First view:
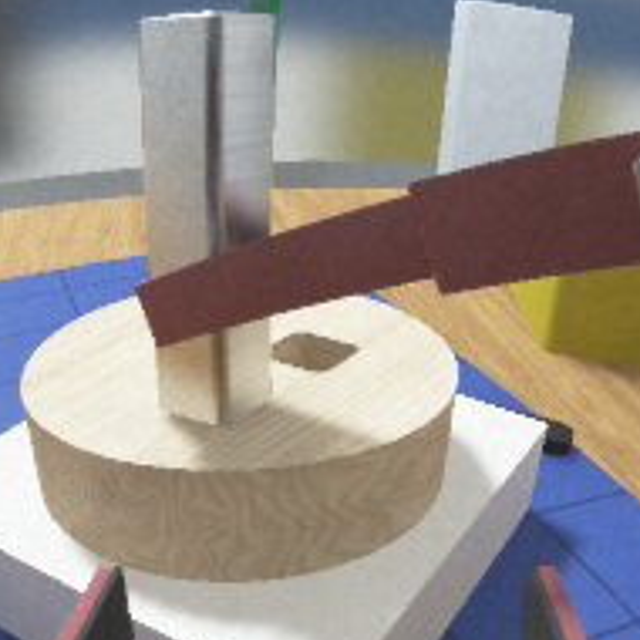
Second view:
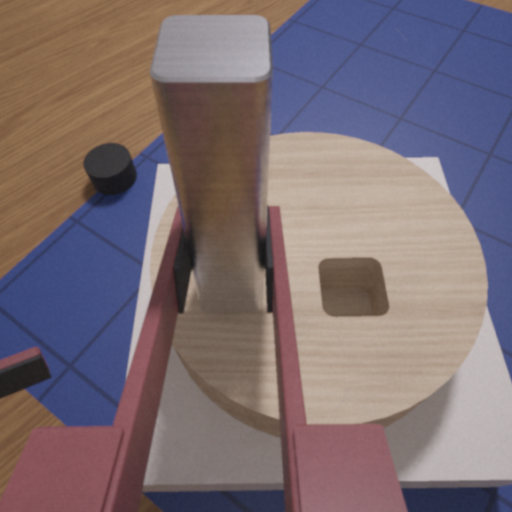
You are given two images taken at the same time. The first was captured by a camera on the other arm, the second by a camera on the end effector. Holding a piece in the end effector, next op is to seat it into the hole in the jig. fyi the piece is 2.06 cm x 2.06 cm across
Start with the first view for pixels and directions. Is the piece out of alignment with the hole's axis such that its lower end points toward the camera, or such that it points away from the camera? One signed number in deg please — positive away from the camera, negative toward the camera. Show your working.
If it were straight, the piece would be seen about 62° from end-on
It's seen about 65° from end-on
Its back end leans 65 - 62 = 3° away from the camera, so its lower end points toward the camera
Answer: -3

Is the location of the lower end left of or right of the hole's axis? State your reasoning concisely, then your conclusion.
Lower end at (215, 402), hole at (309, 351)
Gap along the axis ≈ 2.0 mm
Pushed straight in, it lands at (216, 410)
Its miss has a component of 92.9 px left
Scale that way ≈ 3.99 px/mm
Offset = 92.9 / 3.99 = 23.3 mm
Answer: Left

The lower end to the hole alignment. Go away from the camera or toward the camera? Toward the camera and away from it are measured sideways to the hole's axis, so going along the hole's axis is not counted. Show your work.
The first view: lower end at (215, 402), hole at (309, 351)
The second view: lower end at (231, 285), hole at (352, 285)
Let g be the gap along the axis, d the offset away from the first view's camera, and s the offset to the right in the first view
s ≈ -23.3 mm
In the first view it looks -12.4 mm out along the axis: 0.91 g + 0.41 d + 0.02 s = -12.4
In the second view it looks -13.6 mm out along the axis: 0.48 g + 0.75 d - 0.45 s = -13.6
Solving: g = 1.9 mm, d = -33.3 mm
Answer: Away

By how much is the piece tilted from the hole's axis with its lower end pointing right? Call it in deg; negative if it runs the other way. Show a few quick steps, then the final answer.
Lower end at (215, 402)
50 mm back along its center line: (208, 188)
If it were straight, that would be at (211, 190)
The difference has a component of 4.2 px left
At about 4.89 px/mm, that's 4.2 / 4.89 = 0.9 mm
Its back end leans asin(0.9 / 50) = 1° that way, so its lower end points right
Answer: 1

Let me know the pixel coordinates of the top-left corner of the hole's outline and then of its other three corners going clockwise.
(252, 355), (297, 329), (365, 347), (323, 375)

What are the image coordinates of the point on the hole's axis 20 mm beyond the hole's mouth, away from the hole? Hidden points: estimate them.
(312, 282)

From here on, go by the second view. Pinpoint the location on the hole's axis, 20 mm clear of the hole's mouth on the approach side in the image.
(363, 255)

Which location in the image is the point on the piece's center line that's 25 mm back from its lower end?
(228, 242)

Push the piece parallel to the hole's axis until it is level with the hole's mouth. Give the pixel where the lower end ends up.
(232, 287)
